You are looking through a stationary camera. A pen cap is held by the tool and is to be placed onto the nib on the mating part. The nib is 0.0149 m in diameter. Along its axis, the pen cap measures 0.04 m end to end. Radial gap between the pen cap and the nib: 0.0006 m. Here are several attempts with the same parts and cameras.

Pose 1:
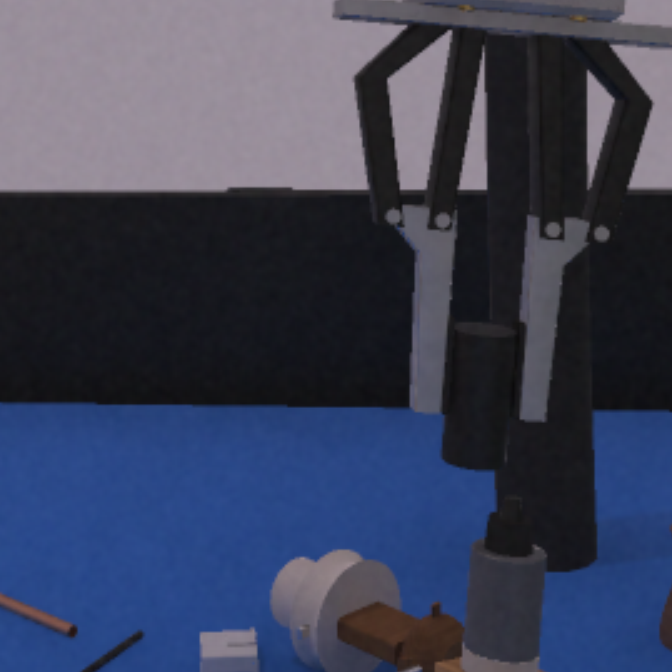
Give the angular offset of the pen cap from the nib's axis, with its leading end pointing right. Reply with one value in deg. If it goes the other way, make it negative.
0
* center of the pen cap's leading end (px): (473, 461)
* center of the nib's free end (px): (512, 497)
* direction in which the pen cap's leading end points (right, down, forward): [-0.08, 1.00, 0.01]

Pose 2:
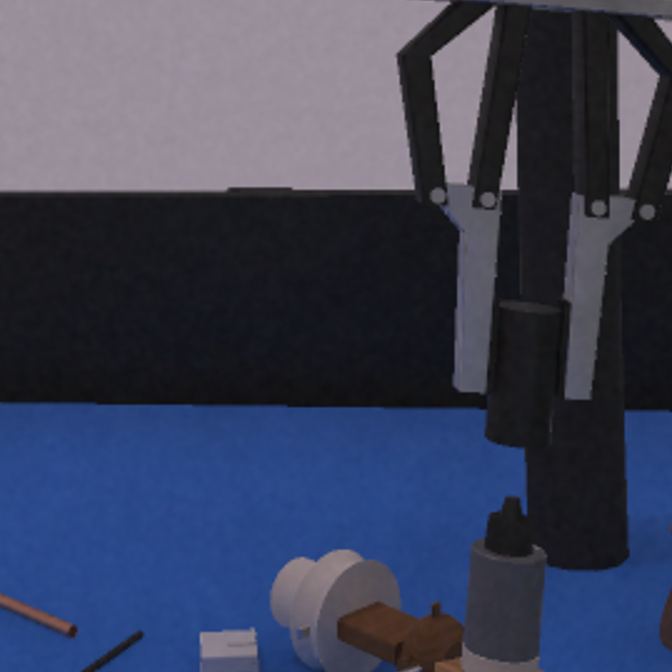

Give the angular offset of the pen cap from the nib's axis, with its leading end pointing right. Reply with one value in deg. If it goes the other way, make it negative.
0
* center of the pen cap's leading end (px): (517, 440)
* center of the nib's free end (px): (512, 497)
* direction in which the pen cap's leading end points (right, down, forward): [-0.08, 1.00, -0.03]

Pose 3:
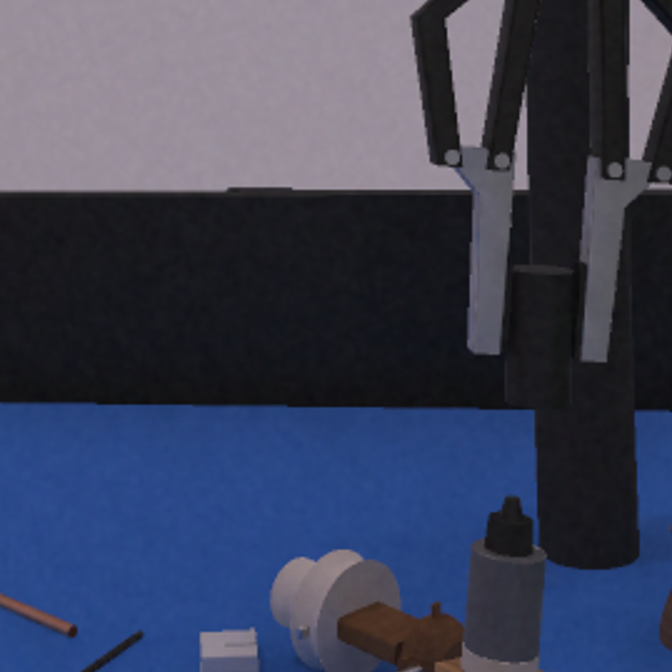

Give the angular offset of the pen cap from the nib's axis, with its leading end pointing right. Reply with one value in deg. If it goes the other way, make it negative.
3
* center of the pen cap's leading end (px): (537, 402)
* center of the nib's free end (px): (512, 497)
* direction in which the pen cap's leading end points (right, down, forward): [-0.03, 1.00, -0.02]

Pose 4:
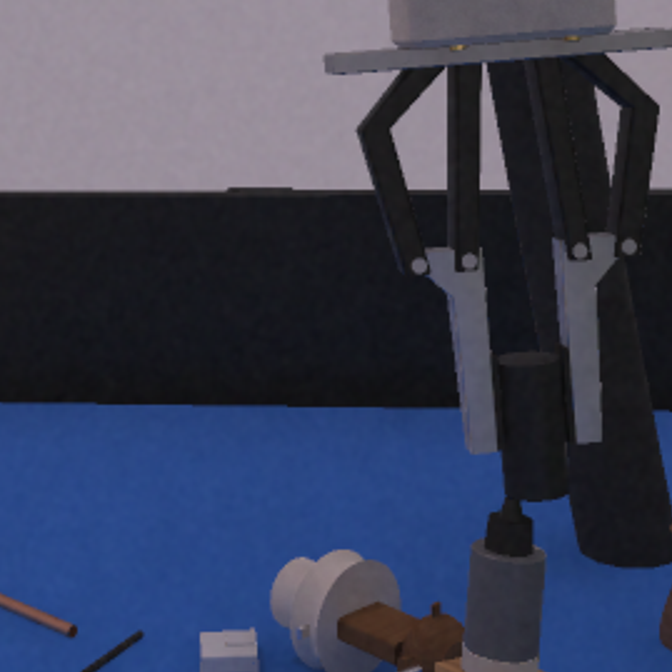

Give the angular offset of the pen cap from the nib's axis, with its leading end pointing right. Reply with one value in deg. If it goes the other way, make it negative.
9
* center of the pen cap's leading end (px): (537, 491)
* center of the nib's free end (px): (512, 497)
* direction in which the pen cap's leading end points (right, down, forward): [0.08, 1.00, -0.01]

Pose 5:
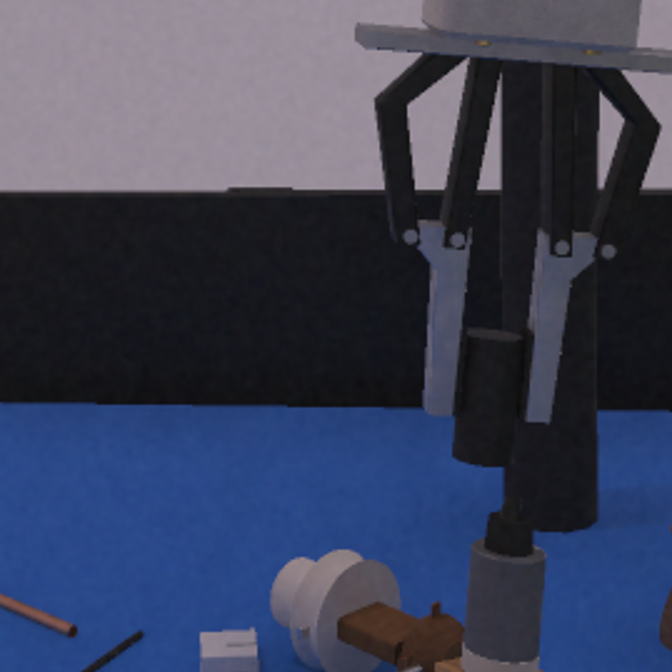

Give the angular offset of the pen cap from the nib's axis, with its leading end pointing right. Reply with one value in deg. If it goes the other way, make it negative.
0
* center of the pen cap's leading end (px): (482, 459)
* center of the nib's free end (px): (512, 497)
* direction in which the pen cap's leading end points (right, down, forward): [-0.08, 1.00, -0.03]

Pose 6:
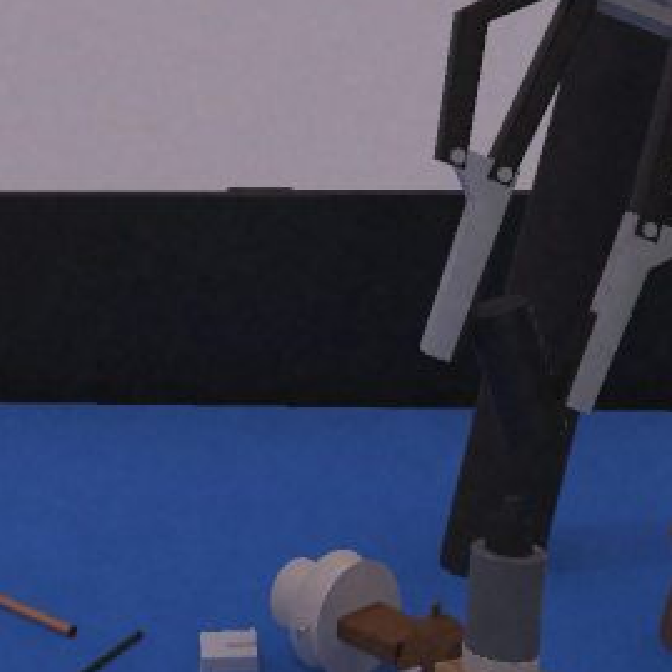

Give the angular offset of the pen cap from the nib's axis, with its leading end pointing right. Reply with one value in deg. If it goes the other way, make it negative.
21
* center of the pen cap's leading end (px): (534, 433)
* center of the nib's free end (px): (512, 497)
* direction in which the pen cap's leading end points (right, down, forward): [0.29, 0.96, 0.03]

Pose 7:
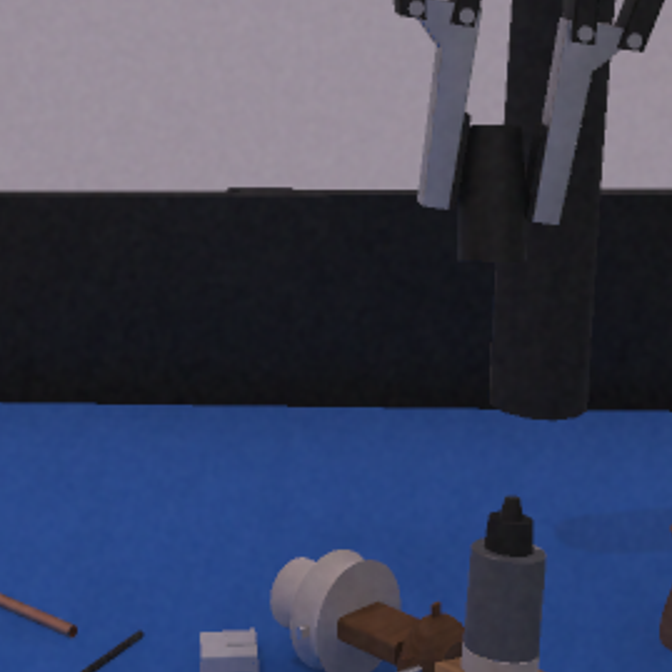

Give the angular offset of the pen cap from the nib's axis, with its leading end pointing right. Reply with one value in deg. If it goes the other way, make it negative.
5
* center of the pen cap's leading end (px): (492, 262)
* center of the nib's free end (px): (512, 497)
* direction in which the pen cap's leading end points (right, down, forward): [-0.01, 0.99, -0.14]

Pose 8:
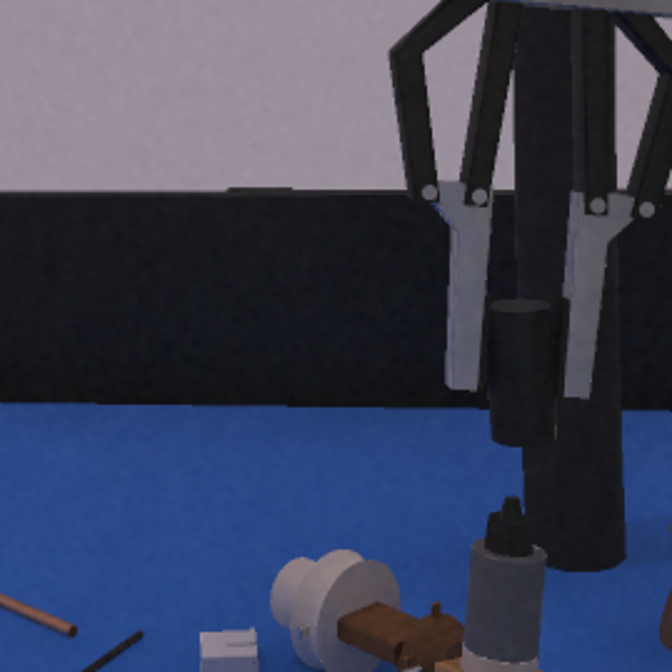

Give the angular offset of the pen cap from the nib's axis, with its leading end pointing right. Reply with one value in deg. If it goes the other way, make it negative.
7
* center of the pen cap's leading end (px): (523, 438)
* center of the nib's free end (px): (512, 497)
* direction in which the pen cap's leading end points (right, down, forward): [0.05, 1.00, 0.01]
